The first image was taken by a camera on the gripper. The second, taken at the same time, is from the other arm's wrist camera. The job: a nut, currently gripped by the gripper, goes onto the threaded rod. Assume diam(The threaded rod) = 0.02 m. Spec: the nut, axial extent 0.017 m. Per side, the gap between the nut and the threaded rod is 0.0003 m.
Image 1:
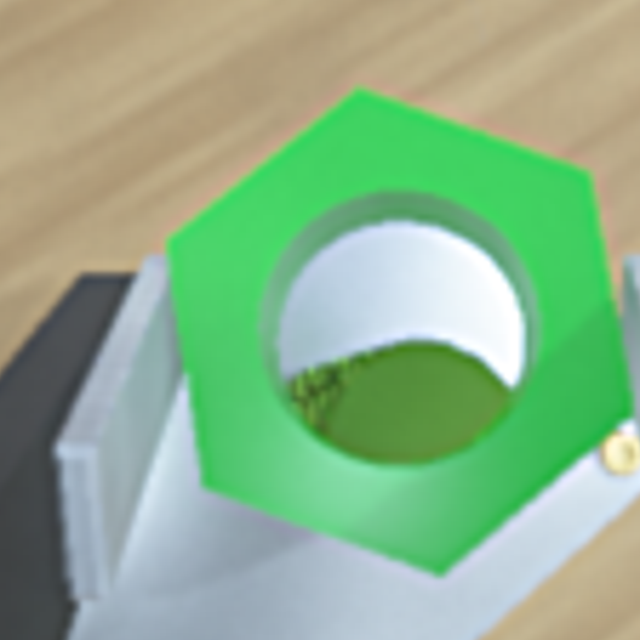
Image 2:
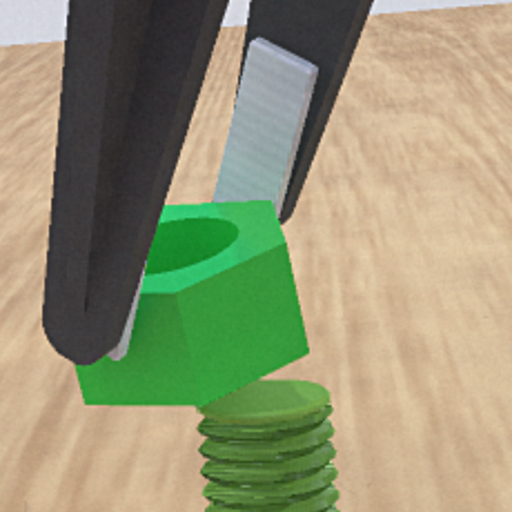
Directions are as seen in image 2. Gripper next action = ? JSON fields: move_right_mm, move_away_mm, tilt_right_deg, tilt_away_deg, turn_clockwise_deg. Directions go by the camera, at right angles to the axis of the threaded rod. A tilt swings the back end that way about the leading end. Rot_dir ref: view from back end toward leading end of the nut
{"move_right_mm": 9.6, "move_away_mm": -2.0, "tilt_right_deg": 8, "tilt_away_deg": 10, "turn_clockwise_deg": 0}
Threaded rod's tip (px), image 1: (429, 445)
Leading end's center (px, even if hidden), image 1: (399, 342)
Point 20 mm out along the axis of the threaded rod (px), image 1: (491, 448)
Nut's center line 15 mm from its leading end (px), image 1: (399, 329)
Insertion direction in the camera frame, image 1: [-0.21, 0.11, 0.97]
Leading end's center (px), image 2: (192, 355)
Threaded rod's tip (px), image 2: (263, 395)
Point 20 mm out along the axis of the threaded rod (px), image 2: (252, 257)
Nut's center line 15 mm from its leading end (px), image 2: (169, 259)
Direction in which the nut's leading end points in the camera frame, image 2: [0.22, 0.90, 0.37]
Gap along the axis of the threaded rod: 6.2 mm
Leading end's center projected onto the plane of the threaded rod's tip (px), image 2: (196, 397)
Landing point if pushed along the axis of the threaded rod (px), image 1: (384, 346)

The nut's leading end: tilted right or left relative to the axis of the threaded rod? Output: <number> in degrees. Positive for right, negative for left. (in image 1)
12

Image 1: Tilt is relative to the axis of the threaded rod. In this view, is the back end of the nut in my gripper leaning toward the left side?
Yes
